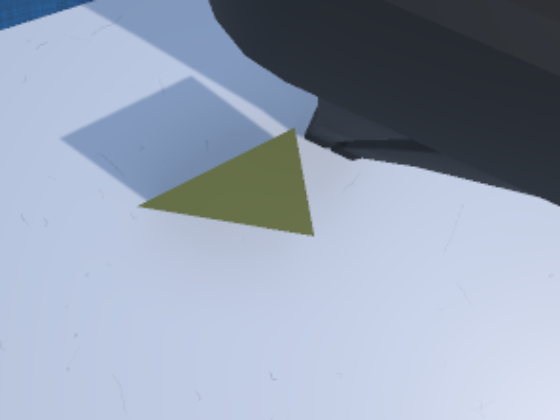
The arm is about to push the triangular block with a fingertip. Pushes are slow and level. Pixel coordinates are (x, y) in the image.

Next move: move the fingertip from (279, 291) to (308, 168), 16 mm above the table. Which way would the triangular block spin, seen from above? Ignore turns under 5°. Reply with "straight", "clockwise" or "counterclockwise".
counterclockwise
